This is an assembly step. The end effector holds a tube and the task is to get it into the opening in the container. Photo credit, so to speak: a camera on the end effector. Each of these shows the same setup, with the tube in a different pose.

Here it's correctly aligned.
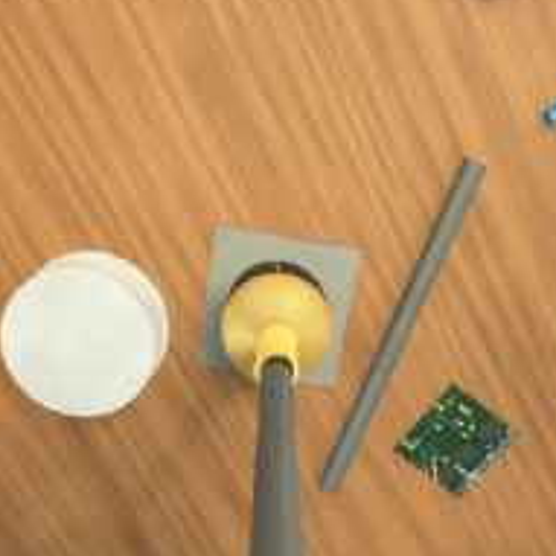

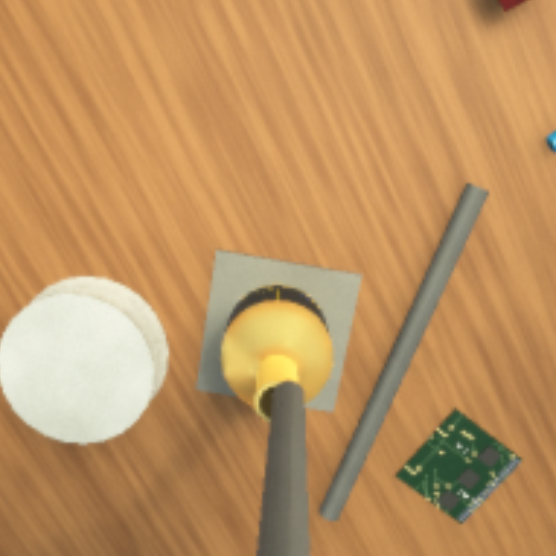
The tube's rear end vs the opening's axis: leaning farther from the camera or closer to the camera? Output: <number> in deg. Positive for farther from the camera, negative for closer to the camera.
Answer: -1

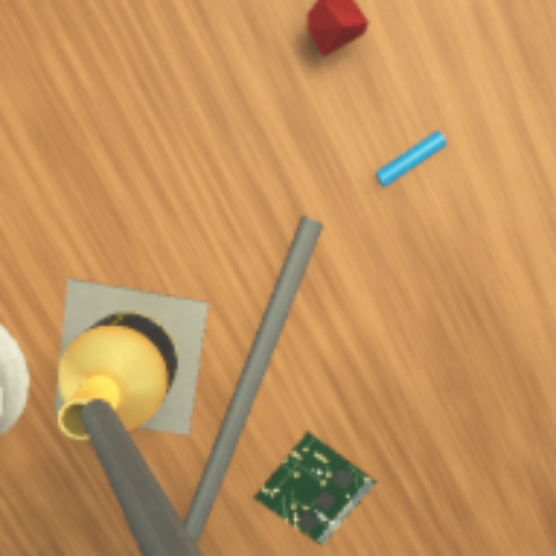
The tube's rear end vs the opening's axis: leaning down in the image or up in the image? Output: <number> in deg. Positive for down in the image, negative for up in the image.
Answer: 0

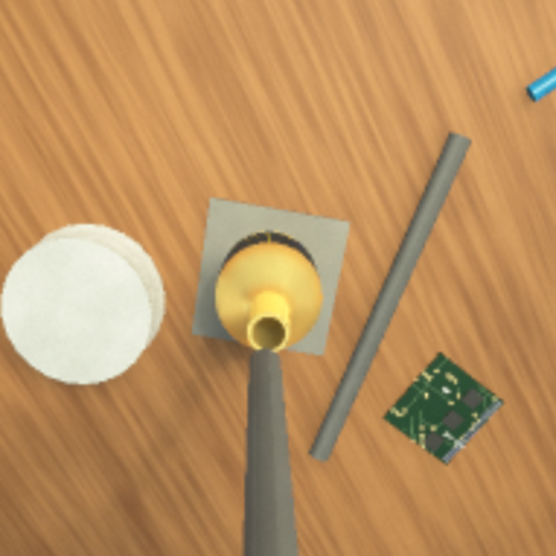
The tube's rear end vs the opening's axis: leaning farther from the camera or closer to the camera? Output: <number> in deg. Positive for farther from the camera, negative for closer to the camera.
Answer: +1
